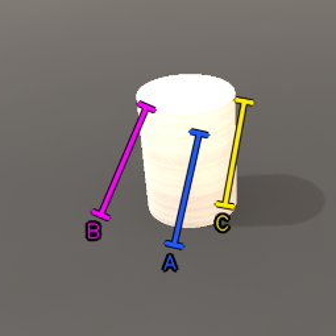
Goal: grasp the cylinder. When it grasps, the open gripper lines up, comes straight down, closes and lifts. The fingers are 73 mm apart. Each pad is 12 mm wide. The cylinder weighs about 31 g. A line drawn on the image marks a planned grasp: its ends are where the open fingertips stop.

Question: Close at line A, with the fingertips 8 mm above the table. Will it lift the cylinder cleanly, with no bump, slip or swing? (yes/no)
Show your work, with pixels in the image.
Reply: Open fingertips: (174, 244) and (199, 133)
Way in: clear.
The fingers overlap it by 35 mm from their tips.
Width at the pads: 31 mm
Once gripped, the pads press on it head-on.
Weight: about 31 g
Center of mass: (189, 150), 1 mm horizontally from the middle of where it's gripped
The pads can hold that.
Answer: yes
